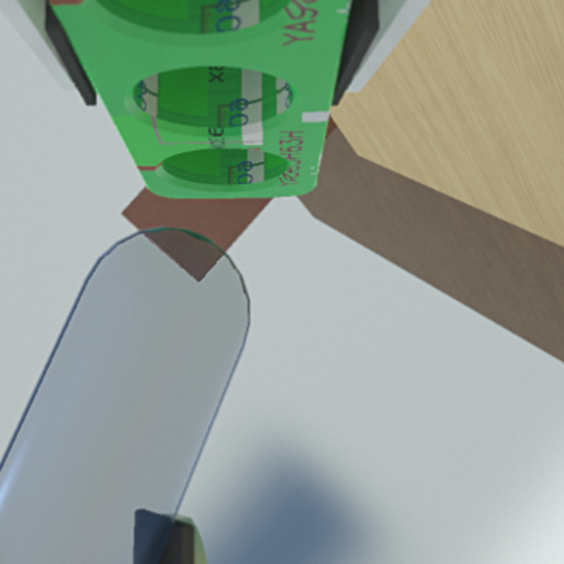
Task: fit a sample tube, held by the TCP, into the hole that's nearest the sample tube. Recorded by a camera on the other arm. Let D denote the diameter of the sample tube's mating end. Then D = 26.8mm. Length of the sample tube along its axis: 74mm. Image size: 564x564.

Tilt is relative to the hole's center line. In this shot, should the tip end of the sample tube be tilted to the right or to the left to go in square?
It should be tilted to the left.
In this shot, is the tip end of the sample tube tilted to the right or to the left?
It's tilted to the right.
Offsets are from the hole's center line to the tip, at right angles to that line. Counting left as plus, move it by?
-2.3 mm
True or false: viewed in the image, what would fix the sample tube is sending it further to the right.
True
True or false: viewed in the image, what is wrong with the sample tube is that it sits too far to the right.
False
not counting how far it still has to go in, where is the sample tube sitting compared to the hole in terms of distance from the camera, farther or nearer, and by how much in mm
nearer, 6.6 mm
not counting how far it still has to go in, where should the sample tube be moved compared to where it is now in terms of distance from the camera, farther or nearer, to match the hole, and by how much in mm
farther, 6.6 mm
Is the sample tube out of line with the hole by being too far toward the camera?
Yes
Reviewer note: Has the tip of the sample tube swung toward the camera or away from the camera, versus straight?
The tip has swung 3° toward the camera.
